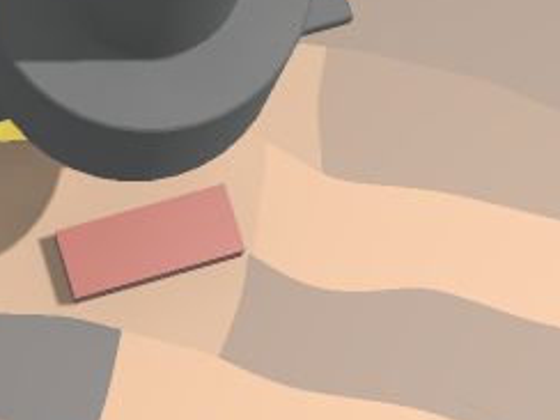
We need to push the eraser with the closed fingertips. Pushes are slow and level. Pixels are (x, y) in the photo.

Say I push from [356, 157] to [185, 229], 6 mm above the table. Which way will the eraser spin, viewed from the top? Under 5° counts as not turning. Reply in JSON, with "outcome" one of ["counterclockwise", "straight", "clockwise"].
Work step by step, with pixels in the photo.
In the photo, it goes mostly left.
The center of mass is at [148, 244].
The push's line passes through the center of mass.
Pushing left, through the center of mass, slides it with almost no turn.
Answer: {"outcome": "straight"}
